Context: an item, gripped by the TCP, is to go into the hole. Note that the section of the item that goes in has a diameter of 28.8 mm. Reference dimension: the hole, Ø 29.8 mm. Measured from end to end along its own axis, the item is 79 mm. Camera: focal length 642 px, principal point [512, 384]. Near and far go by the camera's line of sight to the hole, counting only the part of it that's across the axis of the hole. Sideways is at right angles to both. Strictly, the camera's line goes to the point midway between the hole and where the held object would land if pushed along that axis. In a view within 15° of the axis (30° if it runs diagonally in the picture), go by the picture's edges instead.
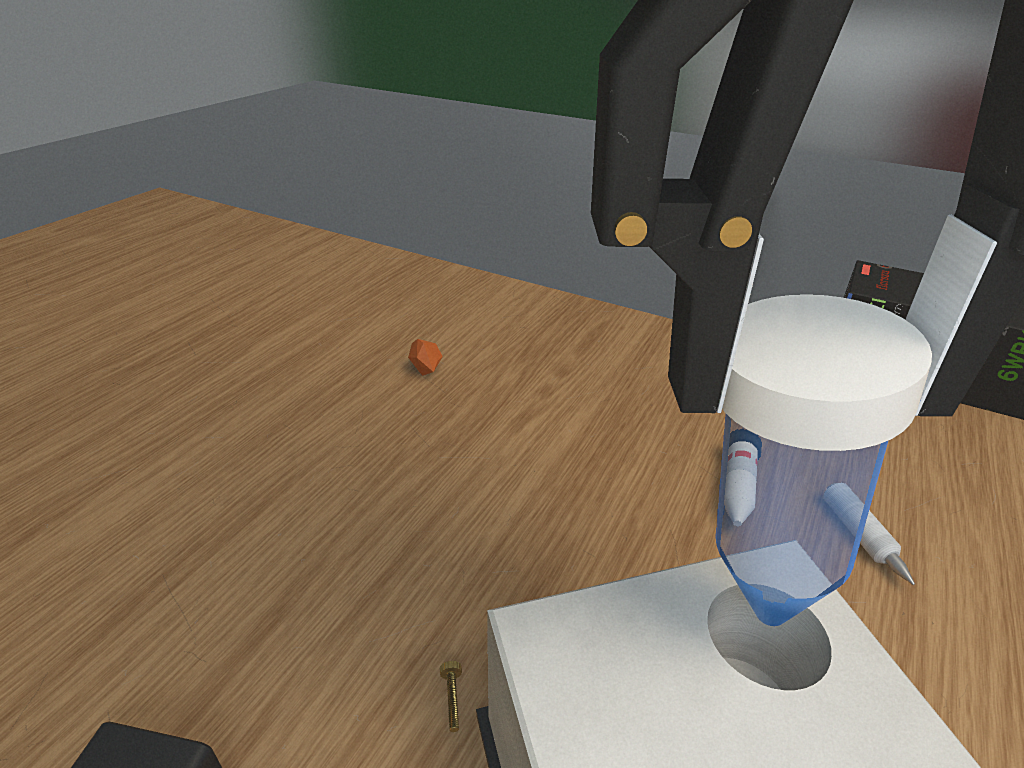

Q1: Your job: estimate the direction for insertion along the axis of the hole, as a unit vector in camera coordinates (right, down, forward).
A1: [-0.02, 0.81, 0.58]
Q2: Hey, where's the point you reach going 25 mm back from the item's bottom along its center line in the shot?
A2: [782, 546]
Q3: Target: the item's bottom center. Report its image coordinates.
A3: [770, 613]
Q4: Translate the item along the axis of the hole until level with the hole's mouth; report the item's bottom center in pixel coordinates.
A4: [764, 629]
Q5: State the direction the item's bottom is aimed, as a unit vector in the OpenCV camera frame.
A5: [0.13, 0.81, 0.58]
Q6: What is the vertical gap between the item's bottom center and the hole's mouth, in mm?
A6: 7
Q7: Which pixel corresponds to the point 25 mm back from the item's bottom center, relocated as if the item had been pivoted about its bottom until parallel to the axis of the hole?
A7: [798, 545]
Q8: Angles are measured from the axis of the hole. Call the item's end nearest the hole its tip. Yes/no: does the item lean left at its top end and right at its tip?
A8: yes
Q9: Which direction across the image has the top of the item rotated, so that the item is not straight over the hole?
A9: Left
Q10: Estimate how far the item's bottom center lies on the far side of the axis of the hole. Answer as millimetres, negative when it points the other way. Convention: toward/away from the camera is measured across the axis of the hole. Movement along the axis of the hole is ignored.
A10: 1
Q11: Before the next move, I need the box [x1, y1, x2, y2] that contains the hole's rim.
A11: [707, 584, 831, 689]
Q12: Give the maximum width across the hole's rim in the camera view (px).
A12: 134
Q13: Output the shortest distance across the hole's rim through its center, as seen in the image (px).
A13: 93
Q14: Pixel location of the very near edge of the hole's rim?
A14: [749, 679]
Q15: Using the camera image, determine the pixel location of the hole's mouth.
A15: [768, 633]
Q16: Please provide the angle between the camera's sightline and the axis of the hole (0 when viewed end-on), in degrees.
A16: 39
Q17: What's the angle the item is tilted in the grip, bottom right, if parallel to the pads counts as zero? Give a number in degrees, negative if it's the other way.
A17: 8
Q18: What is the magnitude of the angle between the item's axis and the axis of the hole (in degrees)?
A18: 8
